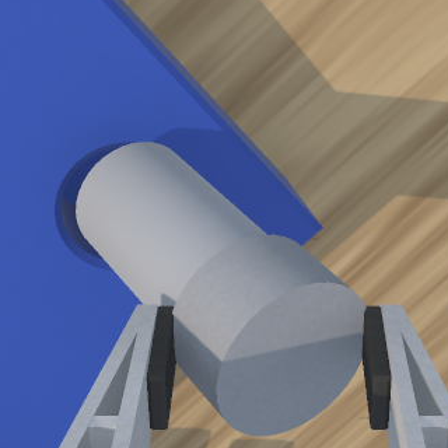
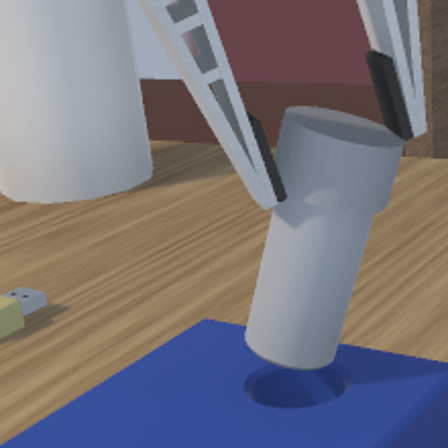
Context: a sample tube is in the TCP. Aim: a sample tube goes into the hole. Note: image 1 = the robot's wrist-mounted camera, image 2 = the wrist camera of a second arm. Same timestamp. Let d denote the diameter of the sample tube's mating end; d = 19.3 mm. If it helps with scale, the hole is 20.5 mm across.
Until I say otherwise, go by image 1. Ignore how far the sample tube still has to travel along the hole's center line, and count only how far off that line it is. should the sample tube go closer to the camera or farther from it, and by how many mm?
farther from the camera, 4.4 mm

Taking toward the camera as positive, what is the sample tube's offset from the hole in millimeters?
4.4 mm

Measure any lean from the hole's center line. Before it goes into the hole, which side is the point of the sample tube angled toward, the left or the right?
It's angled toward the left.

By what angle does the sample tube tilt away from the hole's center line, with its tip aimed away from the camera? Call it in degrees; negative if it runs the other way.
-11

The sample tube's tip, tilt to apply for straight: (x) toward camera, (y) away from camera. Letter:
y
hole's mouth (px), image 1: (125, 208)
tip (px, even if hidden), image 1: (130, 195)
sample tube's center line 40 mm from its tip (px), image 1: (265, 330)
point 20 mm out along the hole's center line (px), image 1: (147, 262)
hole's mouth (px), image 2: (297, 382)
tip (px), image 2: (288, 349)
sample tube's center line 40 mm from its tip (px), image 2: (335, 164)
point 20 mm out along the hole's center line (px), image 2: (289, 292)
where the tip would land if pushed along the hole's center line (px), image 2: (291, 373)
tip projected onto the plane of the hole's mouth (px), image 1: (124, 182)
